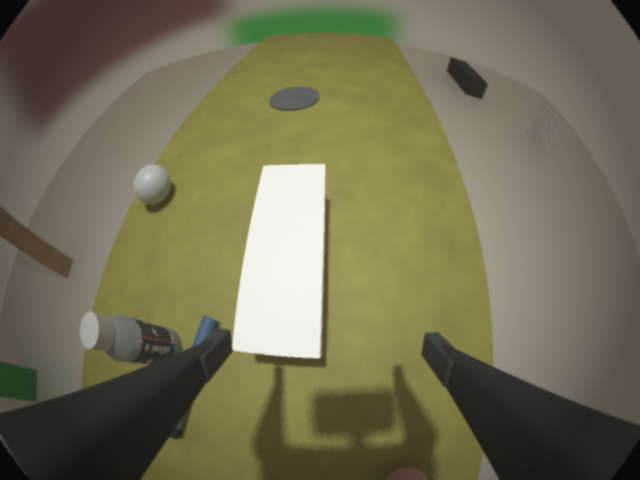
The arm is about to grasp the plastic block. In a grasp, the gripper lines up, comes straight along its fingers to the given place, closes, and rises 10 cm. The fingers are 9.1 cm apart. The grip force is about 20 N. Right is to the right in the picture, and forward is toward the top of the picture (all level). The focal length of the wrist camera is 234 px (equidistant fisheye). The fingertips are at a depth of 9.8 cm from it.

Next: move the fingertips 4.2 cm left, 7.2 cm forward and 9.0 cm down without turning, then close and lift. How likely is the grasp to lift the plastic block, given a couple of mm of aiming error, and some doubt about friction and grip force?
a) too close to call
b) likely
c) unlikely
b

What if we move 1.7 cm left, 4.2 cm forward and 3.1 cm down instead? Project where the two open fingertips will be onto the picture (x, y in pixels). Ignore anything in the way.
[233, 278] and [372, 282]

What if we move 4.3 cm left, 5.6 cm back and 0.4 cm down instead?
[163, 424] and [332, 458]

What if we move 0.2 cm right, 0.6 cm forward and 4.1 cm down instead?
[259, 336] and [399, 338]

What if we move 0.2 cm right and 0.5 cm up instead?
[232, 340] and [430, 343]

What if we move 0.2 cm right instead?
[236, 341] and [426, 343]

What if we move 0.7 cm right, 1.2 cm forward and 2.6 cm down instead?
[261, 325] and [416, 326]

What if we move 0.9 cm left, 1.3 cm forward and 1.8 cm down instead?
[232, 319] and [393, 325]

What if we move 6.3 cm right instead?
[366, 344] and [515, 325]
